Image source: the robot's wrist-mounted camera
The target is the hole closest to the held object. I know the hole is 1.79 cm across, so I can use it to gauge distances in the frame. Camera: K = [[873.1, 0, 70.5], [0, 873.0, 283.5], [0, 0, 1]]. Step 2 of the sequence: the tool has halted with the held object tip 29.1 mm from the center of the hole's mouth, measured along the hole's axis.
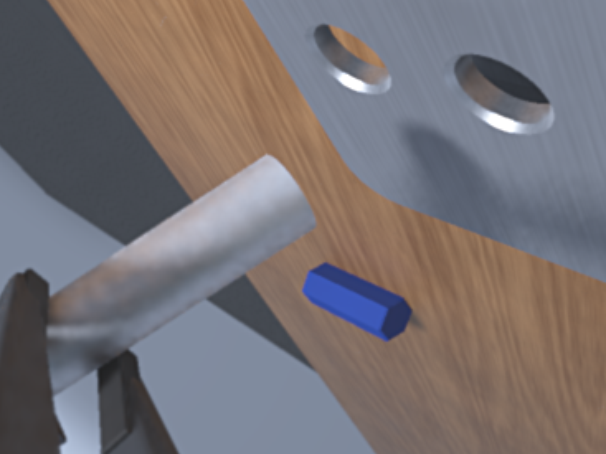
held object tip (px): (289, 191)
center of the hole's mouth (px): (346, 59)
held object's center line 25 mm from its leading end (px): (183, 261)
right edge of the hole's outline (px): (382, 86)
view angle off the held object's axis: 78°
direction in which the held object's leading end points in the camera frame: [0.84, -0.55, -0.05]
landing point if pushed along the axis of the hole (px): (380, 79)
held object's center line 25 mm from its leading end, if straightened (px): (211, 290)
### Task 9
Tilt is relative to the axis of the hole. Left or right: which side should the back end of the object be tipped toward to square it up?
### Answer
Right
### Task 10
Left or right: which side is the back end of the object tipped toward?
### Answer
Left
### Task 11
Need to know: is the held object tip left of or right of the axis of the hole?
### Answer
right
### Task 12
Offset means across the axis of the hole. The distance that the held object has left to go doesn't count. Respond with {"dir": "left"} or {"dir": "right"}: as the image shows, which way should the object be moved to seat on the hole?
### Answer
{"dir": "left"}
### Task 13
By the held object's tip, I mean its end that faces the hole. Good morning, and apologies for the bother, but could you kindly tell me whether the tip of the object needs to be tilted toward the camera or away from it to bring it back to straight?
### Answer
Away
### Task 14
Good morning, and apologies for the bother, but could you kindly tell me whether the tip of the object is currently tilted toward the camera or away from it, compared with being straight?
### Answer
Toward
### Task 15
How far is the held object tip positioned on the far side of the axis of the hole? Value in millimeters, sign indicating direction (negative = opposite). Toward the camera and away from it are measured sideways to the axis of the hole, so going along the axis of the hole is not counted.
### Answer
-1.9
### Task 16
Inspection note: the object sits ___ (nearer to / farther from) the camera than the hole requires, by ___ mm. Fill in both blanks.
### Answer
Nearer to, 1.9 mm
